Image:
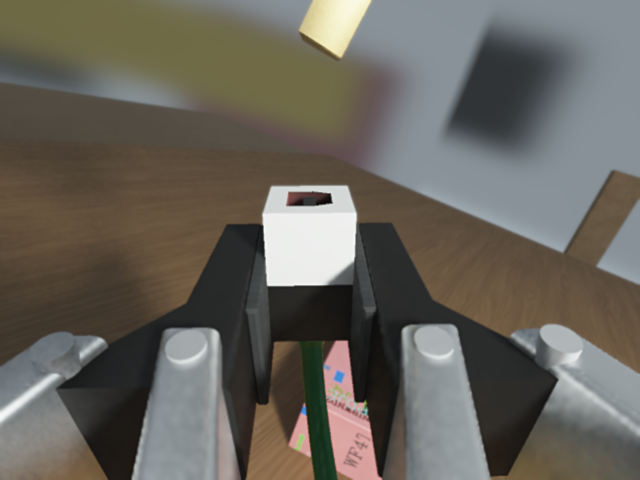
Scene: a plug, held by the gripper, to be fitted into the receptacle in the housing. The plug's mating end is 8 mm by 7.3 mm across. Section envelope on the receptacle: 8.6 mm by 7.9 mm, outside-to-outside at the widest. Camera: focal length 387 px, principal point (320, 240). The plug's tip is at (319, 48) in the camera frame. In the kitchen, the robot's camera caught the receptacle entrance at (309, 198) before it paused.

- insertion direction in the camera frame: [0.00, 0.91, 0.41]

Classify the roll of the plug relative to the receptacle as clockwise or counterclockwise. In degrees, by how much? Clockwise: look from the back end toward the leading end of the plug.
3° clockwise

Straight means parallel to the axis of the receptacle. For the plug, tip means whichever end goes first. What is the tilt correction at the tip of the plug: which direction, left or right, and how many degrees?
Right, 29°

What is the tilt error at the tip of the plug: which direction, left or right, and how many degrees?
Left, 29°
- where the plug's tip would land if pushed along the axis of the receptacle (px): (319, 191)
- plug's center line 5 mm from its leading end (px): (335, 17)

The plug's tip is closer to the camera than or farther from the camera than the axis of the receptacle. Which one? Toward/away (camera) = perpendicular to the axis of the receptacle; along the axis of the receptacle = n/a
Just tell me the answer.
farther

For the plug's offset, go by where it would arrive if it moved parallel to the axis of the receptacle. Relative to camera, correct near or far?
Near

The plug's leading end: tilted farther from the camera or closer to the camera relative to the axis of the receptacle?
closer

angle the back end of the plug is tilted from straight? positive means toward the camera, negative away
-3°
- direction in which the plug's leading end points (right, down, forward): [-0.49, 0.82, 0.31]
